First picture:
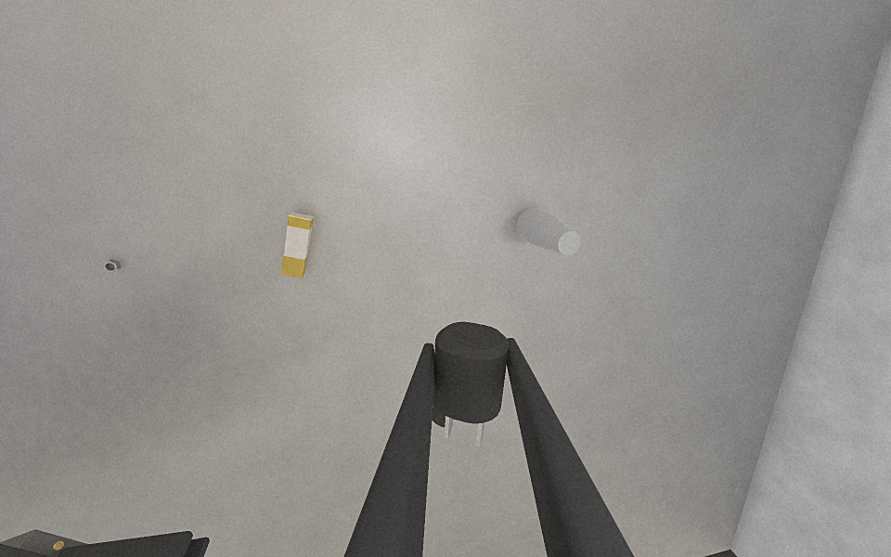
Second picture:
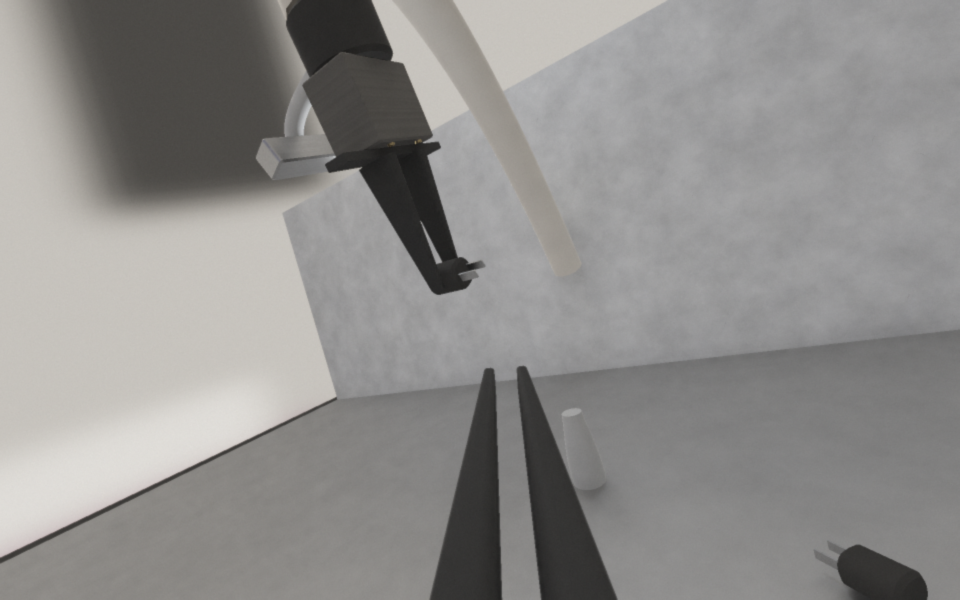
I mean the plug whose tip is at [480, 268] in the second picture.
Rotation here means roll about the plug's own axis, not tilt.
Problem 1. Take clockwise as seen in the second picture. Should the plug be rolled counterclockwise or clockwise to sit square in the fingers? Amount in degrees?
16.3 degrees clockwise
